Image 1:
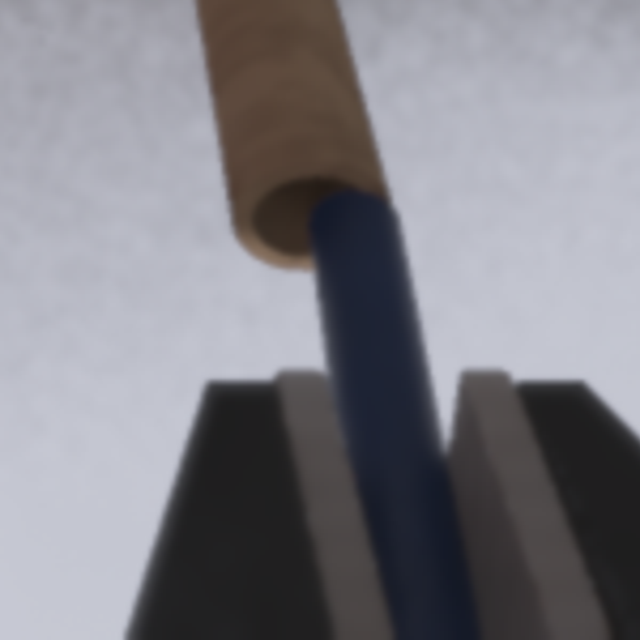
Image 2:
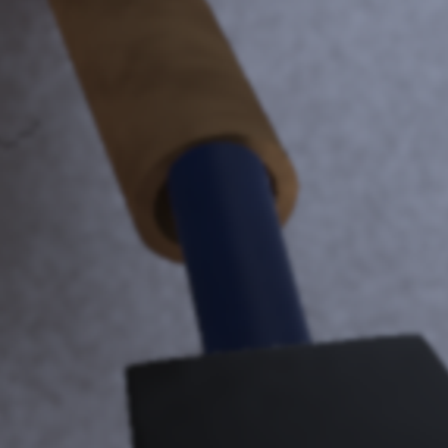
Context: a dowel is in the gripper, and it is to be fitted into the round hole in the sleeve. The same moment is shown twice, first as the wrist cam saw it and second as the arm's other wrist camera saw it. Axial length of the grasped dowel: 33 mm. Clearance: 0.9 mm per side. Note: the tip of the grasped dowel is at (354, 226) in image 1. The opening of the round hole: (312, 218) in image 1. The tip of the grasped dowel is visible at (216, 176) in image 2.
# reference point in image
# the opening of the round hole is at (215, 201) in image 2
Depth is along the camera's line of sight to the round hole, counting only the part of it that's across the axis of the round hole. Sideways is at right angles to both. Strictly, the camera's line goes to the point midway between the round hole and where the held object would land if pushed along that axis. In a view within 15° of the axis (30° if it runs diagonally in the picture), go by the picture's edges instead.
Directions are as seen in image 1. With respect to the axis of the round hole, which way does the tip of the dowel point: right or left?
right

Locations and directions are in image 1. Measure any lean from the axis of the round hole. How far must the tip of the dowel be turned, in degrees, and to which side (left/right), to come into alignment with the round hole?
3.5 degrees, left
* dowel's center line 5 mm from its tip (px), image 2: (234, 251)
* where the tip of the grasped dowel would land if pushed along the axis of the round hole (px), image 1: (352, 218)
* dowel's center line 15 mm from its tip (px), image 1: (388, 435)
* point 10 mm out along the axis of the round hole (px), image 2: (278, 340)
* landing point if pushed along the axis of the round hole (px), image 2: (212, 169)

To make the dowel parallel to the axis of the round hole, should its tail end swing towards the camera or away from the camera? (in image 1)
away

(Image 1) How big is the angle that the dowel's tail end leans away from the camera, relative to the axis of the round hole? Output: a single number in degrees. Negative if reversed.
-9.1
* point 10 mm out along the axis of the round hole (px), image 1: (345, 367)

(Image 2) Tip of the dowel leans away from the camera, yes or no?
No

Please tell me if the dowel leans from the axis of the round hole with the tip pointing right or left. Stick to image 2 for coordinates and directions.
right
